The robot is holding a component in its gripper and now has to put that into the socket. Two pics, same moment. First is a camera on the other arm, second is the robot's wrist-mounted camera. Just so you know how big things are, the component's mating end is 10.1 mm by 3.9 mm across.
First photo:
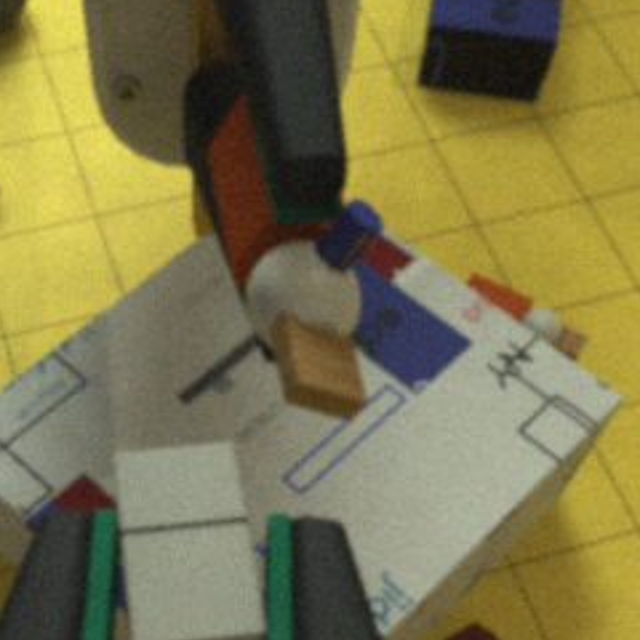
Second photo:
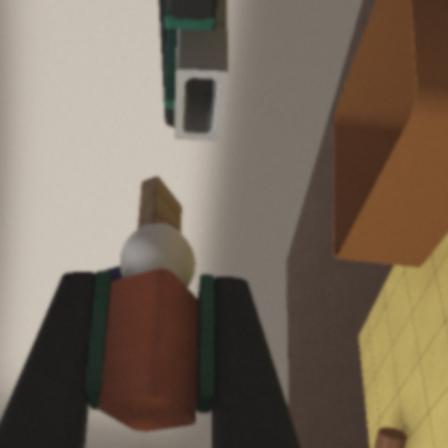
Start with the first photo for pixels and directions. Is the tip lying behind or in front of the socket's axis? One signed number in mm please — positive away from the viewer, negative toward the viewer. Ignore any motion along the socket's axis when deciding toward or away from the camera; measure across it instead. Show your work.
The first photo: tip at (326, 402), socket at (173, 468)
The second photo: tip at (162, 194), socket at (199, 107)
Let g be the gap along the axis, d the offset away from the first photo's camera, and s the offset to the right in the first photo
s ≈ 19.0 mm
In the first photo it looks 5.0 mm out along the axis: 0.8 g - 0.59 d + 0.06 s = 5.0
In the second photo it looks -6.9 mm across the axis (right is positive): 0.98 d - 0.21 s = -6.9
Solving: g = 2.6 mm, d = -3.0 mm
So: -3.0
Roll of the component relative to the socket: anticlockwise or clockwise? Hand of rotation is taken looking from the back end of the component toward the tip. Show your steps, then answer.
Across its tip, its midline runs from (293, 392) to (358, 412)
Matched to the socket, that would run from (286, 406) to (367, 398)
So it's rolled about 30° anticlockwise
So: anticlockwise
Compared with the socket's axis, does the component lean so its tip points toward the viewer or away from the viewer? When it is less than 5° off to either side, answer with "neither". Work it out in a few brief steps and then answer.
Tip at (326, 402)
20 mm back along its center line: (297, 275)
If it were straight, that would be at (297, 277)
The difference has a component of 1.9 px toward the viewer
At about 6.1 px/mm, that's 1.9 / 6.1 = 0.3 mm
Its back end leans asin(0.3 / 20) = 1° that way, so its tip points away from the viewer
So: neither
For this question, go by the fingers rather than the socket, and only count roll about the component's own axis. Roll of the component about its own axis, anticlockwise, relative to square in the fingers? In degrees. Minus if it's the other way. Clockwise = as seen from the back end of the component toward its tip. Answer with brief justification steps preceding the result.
Across its tip, its midline runs from (293, 392) to (358, 412)
Square in the fingers, that would run from (286, 406) to (367, 398)
So it's rolled about 30° anticlockwise
So: 30
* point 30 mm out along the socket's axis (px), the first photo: (147, 285)
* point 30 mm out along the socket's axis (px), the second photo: (198, 258)
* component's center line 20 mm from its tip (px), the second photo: (156, 283)
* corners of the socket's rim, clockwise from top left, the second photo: (186, 78), (217, 79), (212, 134), (183, 133)
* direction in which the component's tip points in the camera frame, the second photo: [0.03, -0.90, 0.43]
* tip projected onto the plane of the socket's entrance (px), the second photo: (162, 183)
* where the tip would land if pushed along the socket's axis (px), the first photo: (331, 420)
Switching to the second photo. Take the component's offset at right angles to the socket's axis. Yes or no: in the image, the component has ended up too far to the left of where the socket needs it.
Yes
